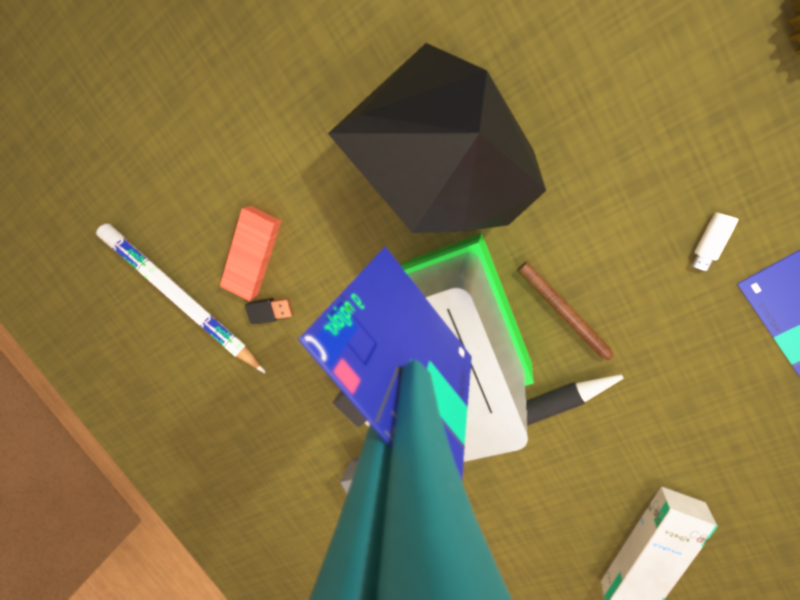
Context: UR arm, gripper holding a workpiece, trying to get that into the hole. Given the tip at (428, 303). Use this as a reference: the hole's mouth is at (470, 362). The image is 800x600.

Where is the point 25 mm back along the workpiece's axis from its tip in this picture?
(419, 327)
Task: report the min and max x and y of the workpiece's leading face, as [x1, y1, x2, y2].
[385, 249, 469, 354]
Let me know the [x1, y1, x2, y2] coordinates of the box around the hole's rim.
[447, 310, 492, 411]
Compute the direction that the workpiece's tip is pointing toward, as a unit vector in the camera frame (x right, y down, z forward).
[0.17, -0.32, 0.93]
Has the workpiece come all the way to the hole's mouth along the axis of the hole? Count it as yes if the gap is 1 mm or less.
No
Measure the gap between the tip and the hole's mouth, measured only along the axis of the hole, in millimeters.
23.9
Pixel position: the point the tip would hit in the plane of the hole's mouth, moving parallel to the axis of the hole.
(437, 283)
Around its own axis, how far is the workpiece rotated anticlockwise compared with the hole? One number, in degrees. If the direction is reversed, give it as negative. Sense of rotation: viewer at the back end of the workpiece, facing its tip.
15
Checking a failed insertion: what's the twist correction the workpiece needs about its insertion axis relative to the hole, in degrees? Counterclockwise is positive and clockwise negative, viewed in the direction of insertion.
-15°
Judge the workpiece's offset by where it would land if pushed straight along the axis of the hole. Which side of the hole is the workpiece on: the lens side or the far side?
the lens side
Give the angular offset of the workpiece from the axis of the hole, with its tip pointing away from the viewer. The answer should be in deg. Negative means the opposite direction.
2
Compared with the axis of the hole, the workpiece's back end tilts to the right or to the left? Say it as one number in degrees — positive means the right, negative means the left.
2
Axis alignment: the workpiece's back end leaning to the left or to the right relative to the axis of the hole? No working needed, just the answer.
Right
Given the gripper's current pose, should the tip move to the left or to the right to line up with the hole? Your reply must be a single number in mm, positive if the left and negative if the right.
-23.0
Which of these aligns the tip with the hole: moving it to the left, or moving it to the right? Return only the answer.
Right
